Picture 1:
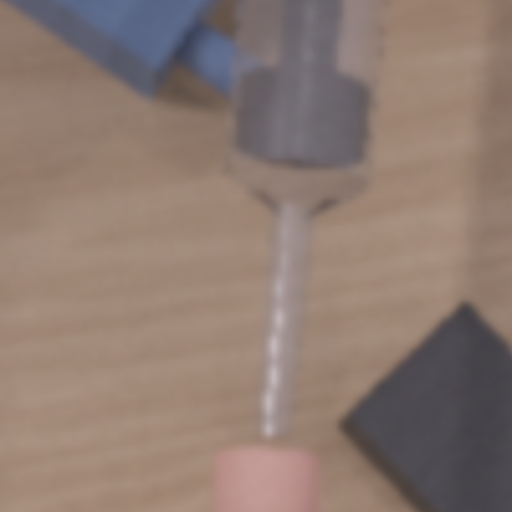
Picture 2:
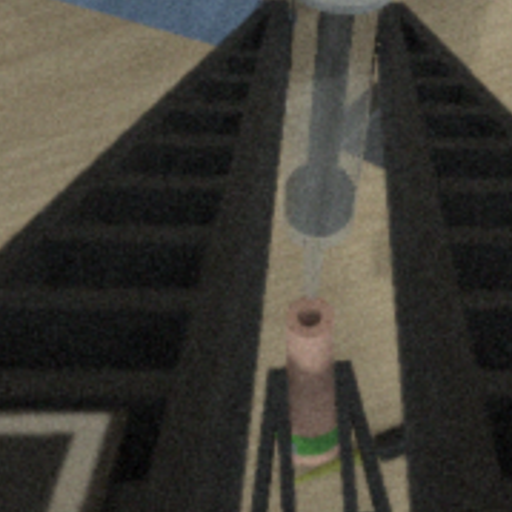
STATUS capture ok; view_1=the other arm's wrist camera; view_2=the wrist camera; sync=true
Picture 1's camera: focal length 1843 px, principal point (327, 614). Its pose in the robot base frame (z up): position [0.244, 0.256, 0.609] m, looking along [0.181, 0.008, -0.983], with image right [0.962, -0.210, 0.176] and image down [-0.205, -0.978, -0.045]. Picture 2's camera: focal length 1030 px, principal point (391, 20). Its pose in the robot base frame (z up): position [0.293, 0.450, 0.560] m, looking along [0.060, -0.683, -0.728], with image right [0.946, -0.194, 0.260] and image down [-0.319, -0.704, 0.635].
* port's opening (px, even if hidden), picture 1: (268, 455)
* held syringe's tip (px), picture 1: (272, 436)
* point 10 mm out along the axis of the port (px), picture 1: (272, 345)
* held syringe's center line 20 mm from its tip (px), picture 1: (292, 222)
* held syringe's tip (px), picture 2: (310, 293)
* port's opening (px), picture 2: (309, 316)
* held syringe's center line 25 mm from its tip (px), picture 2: (317, 215)
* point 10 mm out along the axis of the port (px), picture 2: (309, 287)
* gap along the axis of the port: 2.3 mm
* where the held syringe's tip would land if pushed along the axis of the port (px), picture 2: (310, 299)
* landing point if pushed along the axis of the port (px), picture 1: (271, 460)
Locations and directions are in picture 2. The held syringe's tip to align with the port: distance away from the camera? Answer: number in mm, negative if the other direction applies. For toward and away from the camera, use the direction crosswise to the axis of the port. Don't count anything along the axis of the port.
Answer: -3.8
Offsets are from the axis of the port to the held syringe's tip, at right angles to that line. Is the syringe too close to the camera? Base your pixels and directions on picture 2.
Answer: No.
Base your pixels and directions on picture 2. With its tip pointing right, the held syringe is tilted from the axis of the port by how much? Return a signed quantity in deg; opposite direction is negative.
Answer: -3
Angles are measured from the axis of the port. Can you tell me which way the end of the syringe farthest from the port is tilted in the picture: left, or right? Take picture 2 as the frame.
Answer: Right
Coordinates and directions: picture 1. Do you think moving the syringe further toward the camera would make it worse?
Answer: No
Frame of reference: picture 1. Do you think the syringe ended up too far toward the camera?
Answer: No
